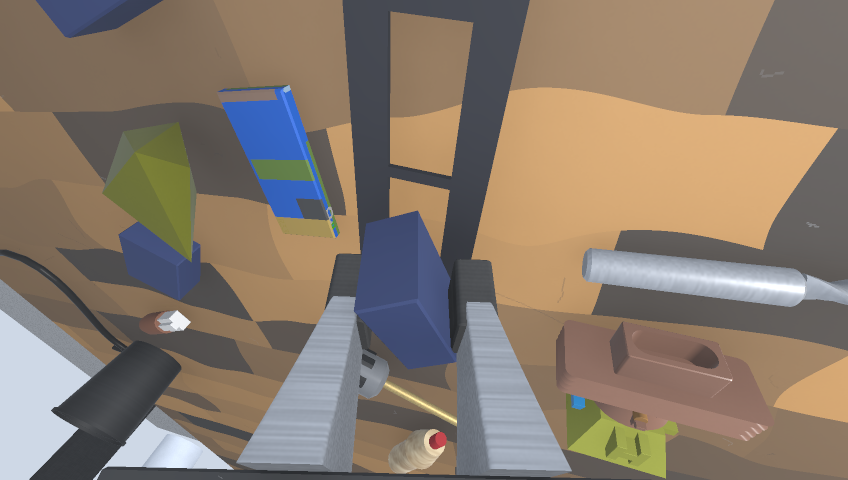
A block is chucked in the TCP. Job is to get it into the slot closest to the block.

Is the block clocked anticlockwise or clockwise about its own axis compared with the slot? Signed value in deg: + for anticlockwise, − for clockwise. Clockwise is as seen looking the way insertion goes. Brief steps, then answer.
Across its leading end, its midline runs from x=391, y=258 to x=434, y=248
Matched to the slot, that would run from x=389, y=252 to x=435, y=254
So it's rolled about 22° anticlockwise
So: 22
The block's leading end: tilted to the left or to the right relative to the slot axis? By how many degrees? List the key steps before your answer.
Leading end at x=412, y=253
20 mm back along its center line: x=412, y=310
If it were straight, that would be at x=390, y=303
The difference has a component of 23.1 px to the right
At about 3.77 px/mm, that's 23.1 / 3.77 = 6.1 mm
Its tail end leans asin(6.1 / 20) = 18° that way, so its leading end points to the left
So: 18° left
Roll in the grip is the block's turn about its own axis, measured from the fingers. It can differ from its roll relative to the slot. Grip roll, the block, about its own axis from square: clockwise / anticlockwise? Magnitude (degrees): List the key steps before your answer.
Across its leading end, its midline runs from x=391, y=258 to x=434, y=248
Square in the fingers, that would run from x=389, y=252 to x=435, y=254
So it's rolled about 22° anticlockwise
So: 22° anticlockwise
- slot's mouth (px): x=414, y=232
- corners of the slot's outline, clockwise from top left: x=387, y=176, x=449, y=190, x=437, y=278, x=387, y=266
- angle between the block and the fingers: 4°
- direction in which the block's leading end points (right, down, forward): [-0.01, -0.74, 0.68]
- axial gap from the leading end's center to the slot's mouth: 7.5 mm
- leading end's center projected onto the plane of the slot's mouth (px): x=419, y=238
